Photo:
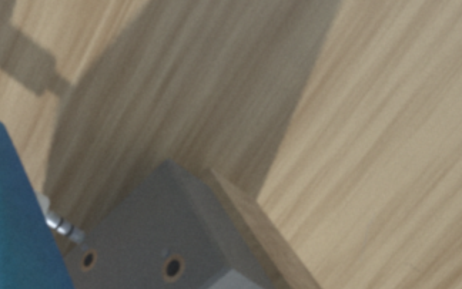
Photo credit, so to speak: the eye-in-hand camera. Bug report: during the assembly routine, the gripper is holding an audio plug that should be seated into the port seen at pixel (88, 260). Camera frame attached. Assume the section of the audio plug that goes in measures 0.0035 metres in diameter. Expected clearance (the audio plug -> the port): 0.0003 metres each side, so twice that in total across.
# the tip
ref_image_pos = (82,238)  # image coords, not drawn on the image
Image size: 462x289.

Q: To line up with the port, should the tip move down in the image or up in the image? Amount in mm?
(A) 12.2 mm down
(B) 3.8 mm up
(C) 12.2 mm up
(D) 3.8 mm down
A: D

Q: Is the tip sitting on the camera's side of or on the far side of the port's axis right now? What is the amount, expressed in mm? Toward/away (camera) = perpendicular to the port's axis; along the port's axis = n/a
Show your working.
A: Tip at (82,238), port at (88,260)
Gap along the axis ≈ 9.3 mm
Pushed straight in, it lands at (110,256)
Its miss has a component of 17.1 px towards the camera
Scale that way ≈ 2.24 px/mm
Offset = 17.1 / 2.24 = 7.6 mm
=> camera's side, 7.6 mm

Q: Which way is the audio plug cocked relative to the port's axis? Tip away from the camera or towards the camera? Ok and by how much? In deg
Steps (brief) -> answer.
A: If it were straight, the audio plug would be seen about 59° from end-on
It's seen about 58° from end-on
Its rear end leans 59 - 58 = 1° towards the camera, so its tip points away from the camera
=> away, 1°
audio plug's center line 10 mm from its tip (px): (51,218)
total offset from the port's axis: 8.5 mm
